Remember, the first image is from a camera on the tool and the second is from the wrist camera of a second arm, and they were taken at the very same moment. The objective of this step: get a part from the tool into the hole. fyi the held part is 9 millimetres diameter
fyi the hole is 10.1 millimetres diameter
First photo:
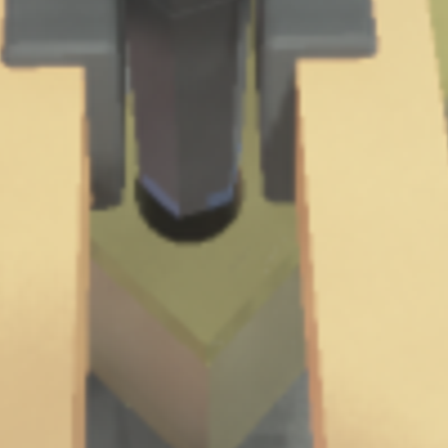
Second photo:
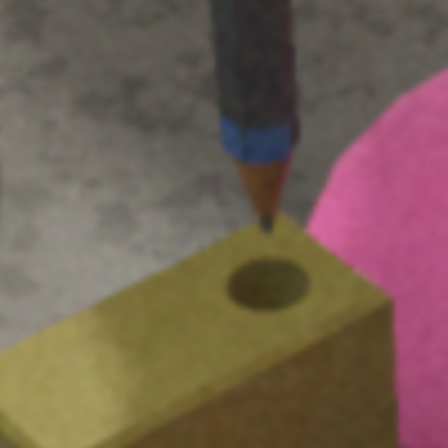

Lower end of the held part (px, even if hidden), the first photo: [191, 201]
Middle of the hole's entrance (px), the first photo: [189, 189]
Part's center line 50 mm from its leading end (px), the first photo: [189, 30]
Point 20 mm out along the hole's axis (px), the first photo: [187, 123]
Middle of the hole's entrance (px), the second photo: [268, 284]
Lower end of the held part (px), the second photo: [267, 233]
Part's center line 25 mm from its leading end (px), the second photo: [254, 50]
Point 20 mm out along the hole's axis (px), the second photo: [257, 146]
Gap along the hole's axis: 5.5 mm
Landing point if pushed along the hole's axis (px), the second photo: [270, 270]
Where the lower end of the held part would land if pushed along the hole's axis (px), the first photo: [191, 218]
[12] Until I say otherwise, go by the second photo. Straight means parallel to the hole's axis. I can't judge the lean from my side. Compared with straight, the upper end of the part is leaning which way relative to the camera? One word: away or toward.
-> away
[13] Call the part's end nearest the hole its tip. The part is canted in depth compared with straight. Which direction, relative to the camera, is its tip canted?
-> Toward the camera
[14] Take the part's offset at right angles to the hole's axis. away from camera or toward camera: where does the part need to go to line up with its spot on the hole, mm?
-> toward camera, 2.6 mm
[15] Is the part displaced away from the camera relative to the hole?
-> Yes
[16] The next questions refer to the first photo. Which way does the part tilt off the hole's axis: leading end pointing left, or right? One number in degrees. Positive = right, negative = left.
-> 0
